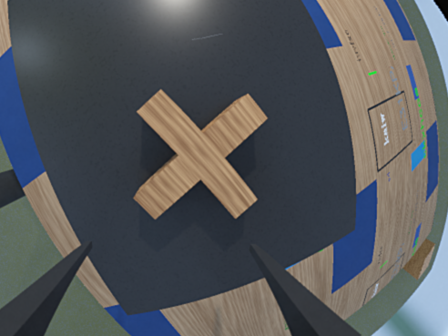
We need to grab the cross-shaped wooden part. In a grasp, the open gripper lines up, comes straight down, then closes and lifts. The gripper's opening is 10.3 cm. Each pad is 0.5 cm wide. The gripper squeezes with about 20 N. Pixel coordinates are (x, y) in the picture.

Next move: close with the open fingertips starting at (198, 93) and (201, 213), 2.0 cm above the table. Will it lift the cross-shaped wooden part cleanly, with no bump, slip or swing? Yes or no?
Yes
